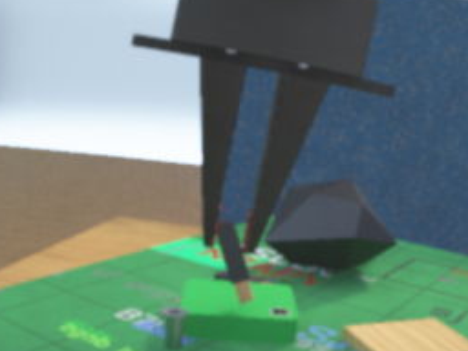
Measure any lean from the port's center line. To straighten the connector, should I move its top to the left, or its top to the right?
Top to the right
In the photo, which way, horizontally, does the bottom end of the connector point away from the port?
Right
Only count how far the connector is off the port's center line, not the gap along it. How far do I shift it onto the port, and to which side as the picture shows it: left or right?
18 mm to the right
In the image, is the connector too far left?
Yes
